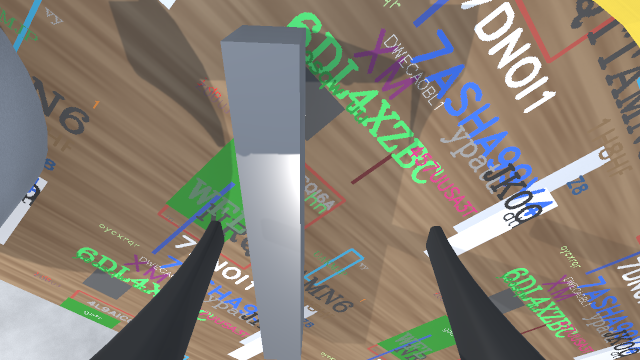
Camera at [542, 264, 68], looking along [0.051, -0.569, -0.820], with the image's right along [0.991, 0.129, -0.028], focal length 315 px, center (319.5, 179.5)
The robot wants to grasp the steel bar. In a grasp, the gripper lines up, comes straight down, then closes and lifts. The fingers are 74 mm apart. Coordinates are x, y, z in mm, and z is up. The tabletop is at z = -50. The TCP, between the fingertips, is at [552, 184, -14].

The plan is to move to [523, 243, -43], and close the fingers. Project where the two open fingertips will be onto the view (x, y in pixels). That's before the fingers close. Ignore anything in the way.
[148, 29] and [376, 31]

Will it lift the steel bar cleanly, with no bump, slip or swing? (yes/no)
no
